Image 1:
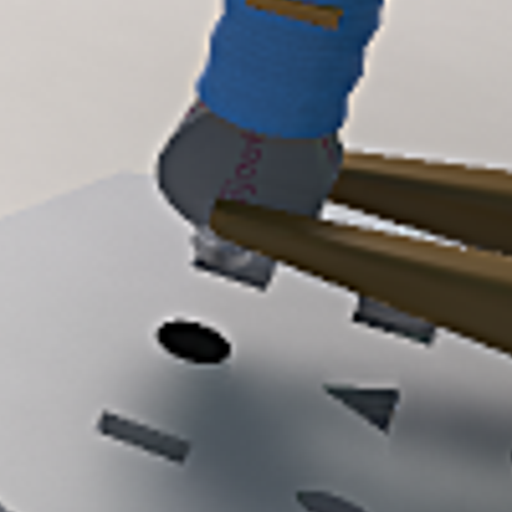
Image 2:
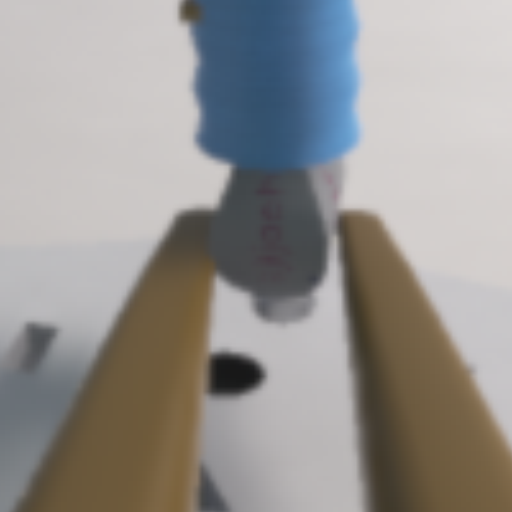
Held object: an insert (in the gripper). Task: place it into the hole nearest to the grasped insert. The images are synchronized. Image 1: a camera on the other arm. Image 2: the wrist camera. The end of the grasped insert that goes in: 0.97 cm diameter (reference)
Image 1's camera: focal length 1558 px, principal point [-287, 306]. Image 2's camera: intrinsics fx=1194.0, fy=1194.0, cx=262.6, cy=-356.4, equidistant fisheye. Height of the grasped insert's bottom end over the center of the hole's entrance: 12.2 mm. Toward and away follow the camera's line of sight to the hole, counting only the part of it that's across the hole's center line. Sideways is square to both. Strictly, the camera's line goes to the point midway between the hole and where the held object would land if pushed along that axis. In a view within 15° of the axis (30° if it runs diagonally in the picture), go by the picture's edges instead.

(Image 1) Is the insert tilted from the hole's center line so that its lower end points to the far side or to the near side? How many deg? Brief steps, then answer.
Lower end at [220, 253]
30 mm back along its center line: [274, 87]
If it were straight, that would be at [274, 83]
The difference has a component of 3.9 px to the near side
At about 2.66 px/mm, that's 3.9 / 2.66 = 1.5 mm
Its tail end leans asin(1.5 / 30) = 3° that way, so its lower end points to the far side
=> Far side, 3 deg
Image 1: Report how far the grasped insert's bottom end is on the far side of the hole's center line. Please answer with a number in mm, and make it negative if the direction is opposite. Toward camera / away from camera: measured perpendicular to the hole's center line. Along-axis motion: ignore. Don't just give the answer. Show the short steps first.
Image 1: lower end at [220, 253], hole at [193, 342]
Image 2: lower end at [284, 308], hole at [224, 373]
Let g be the gap along the axis, d the offset away from image 1's camera, and s the offset to the right in image 1
s ≈ -0.2 mm
In image 1 it looks 14.7 mm out along the axis: 0.85 g + 0.53 d = 14.7
In image 2 it looks 8.3 mm across the axis (right is positive): 1.0 d - 0.08 s = 8.3
Solving: g = 12.1 mm, d = 8.3 mm
=> 8.3
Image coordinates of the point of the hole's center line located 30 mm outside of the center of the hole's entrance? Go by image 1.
[245, 178]
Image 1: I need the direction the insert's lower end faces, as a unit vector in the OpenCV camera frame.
[-0.07, 0.80, 0.60]
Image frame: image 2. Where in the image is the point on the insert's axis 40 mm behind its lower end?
[275, 50]
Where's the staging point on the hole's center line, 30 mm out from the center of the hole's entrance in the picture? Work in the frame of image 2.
[225, 198]
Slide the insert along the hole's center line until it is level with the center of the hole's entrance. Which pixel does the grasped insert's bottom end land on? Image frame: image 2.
[282, 375]
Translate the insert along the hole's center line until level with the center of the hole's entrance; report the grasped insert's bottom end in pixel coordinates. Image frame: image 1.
[200, 316]
